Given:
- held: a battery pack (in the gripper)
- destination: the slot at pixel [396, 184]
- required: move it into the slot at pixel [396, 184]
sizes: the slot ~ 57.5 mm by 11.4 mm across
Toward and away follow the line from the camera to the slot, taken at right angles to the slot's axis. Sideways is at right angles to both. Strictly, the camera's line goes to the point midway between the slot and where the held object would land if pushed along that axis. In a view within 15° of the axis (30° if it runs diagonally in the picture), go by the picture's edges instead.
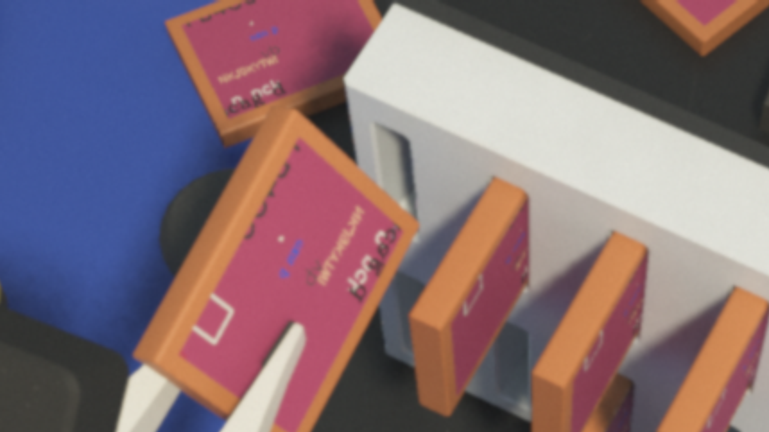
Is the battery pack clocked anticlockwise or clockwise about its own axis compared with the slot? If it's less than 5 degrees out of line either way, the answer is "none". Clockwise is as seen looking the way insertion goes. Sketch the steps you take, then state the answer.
Across its leading end, its midline runs from [283, 107] to [409, 221]
Matched to the slot, that would run from [330, 122] to [365, 207]
So it's rolled about 31° anticlockwise
=> Anticlockwise

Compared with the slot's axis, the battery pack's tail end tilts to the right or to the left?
Right

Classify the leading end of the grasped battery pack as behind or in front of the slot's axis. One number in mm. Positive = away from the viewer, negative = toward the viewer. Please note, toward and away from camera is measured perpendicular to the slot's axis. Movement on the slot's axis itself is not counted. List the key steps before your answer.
Leading end at [349, 166], slot at [396, 184]
Gap along the axis ≈ 27.5 mm
Pushed straight in, it lands at [399, 89]
Its miss has a component of 80.4 px toward the viewer
Scale that way ≈ 1.61 px/mm
Offset = 80.4 / 1.61 = 49.9 mm
=> -49.9

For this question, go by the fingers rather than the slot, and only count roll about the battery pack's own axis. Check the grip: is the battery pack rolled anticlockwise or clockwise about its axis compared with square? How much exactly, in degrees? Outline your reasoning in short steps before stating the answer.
Across its leading end, its midline runs from [283, 107] to [409, 221]
Square in the fingers, that would run from [330, 122] to [366, 207]
So it's rolled about 31° anticlockwise
=> 31 degrees anticlockwise

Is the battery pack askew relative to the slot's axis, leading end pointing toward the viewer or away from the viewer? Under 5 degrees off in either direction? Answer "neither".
Toward
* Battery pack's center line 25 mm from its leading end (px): [305, 247]
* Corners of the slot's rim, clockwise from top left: [372, 122], [407, 138], [418, 242], [386, 227]
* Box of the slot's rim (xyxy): [372, 122, 418, 242]
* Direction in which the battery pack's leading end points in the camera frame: [0.44, -0.88, 0.19]
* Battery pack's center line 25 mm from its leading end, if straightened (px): [301, 239]
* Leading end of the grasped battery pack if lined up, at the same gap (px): [350, 257]
